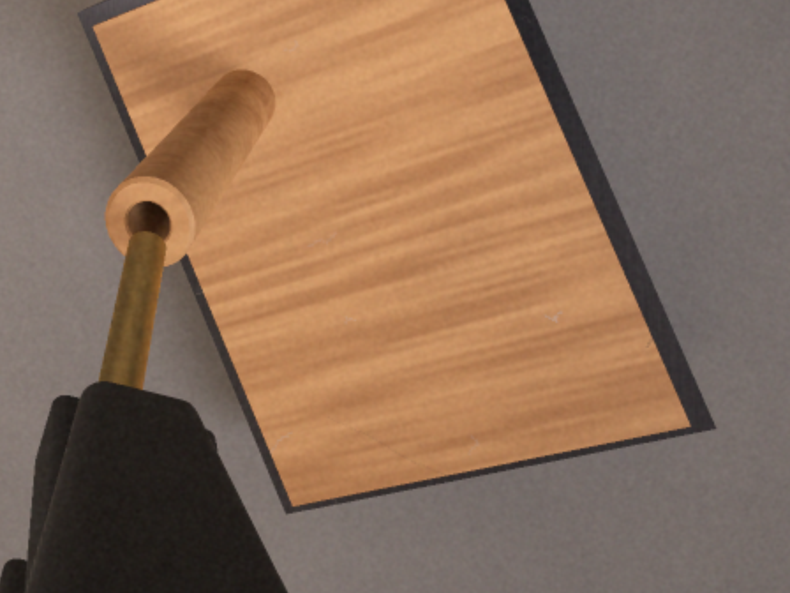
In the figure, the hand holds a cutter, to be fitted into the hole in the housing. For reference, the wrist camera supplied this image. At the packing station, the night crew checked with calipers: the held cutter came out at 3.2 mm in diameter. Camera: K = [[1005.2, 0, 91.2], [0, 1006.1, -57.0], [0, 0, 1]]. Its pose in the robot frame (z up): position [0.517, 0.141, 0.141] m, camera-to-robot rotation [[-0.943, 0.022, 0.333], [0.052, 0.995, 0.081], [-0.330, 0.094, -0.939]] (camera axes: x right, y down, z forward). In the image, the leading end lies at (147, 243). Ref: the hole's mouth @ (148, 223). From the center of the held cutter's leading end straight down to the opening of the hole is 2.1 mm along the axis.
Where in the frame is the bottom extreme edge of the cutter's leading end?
(148, 258)

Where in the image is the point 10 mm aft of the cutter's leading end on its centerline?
(129, 338)

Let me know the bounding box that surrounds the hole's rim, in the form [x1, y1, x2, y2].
[126, 202, 169, 245]

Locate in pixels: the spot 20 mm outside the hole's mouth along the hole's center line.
(63, 332)

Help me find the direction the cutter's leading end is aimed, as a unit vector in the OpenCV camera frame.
[0.18, -0.43, 0.88]

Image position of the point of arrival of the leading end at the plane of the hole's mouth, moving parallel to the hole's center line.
(154, 234)

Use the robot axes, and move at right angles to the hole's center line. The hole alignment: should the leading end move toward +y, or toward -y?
-y

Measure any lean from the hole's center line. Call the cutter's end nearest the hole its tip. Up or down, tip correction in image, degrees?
Down 20.0°

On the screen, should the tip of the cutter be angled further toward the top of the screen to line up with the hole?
No

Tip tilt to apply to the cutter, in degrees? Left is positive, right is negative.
-7.5°

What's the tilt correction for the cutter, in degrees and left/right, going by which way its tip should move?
7.5° right

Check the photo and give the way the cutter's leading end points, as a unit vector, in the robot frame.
[0.11, -0.35, -0.93]

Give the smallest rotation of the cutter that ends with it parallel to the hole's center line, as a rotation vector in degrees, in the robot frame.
[20, 7, 0]

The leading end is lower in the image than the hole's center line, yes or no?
Yes

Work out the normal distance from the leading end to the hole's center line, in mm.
1.0 mm
